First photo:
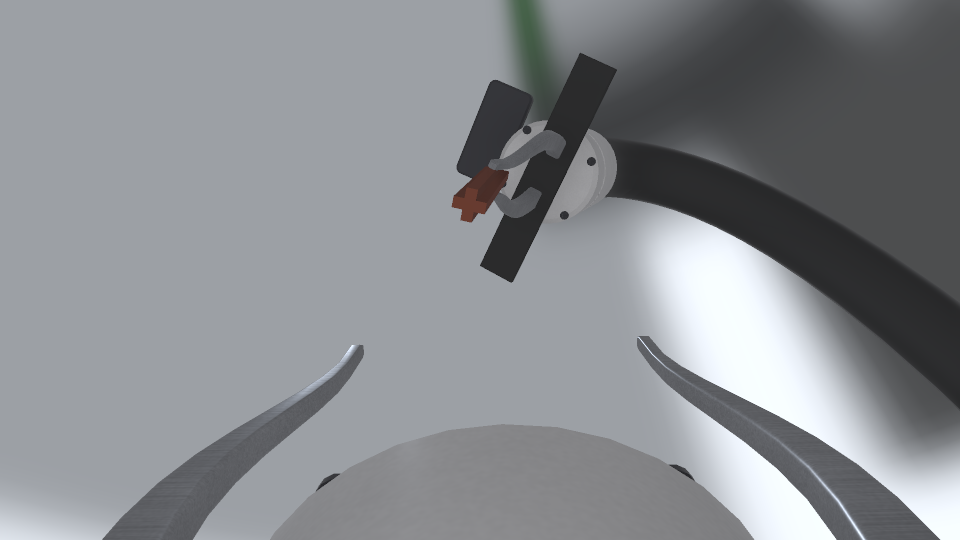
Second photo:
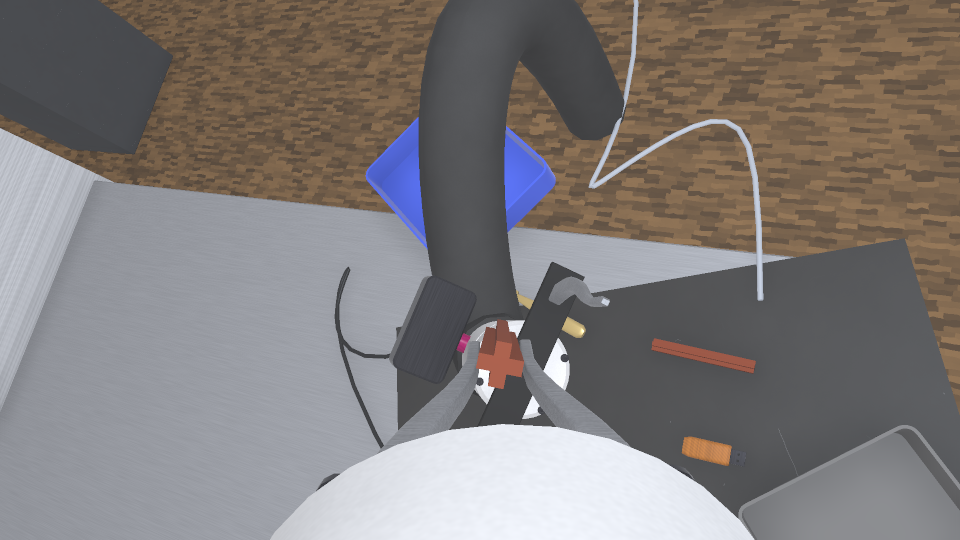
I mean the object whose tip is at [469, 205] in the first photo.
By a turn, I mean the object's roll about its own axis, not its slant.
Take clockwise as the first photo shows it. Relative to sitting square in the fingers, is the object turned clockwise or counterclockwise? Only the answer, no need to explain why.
counterclockwise

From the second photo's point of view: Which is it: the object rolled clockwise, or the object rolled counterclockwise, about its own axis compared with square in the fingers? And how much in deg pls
13° clockwise
